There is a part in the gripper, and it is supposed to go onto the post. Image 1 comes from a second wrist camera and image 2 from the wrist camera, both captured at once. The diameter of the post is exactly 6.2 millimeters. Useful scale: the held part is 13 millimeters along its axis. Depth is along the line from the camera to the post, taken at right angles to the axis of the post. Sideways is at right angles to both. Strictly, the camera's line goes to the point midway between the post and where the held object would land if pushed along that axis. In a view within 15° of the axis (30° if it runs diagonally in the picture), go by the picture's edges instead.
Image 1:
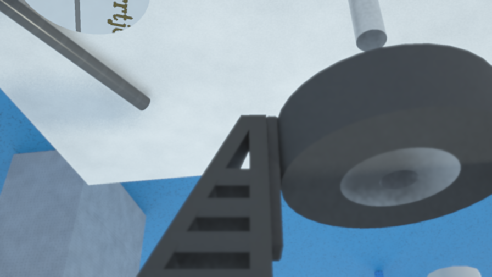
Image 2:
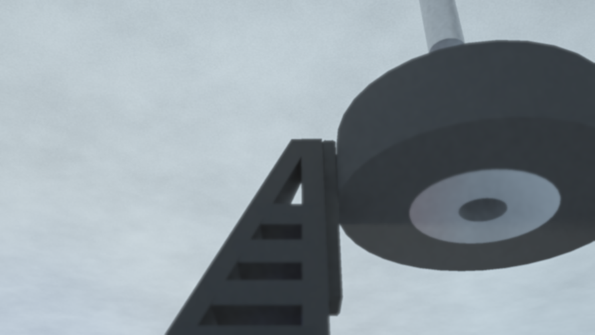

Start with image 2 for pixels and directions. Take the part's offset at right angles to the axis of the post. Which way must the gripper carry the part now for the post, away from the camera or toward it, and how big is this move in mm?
Away from the camera, 1 mm.
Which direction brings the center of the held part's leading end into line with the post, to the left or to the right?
Left
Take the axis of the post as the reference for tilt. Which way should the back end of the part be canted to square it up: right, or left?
It should be canted right.
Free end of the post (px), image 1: (371, 40)
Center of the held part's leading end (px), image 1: (383, 119)
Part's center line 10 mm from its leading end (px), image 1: (395, 166)
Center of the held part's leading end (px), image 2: (470, 136)
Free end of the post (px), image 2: (447, 51)
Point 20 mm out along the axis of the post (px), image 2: (467, 146)
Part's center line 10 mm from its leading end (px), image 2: (479, 193)
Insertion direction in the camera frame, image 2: [0.00, -0.82, 0.57]
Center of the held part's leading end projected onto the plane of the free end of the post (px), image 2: (451, 46)
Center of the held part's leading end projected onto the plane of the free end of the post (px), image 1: (368, 45)
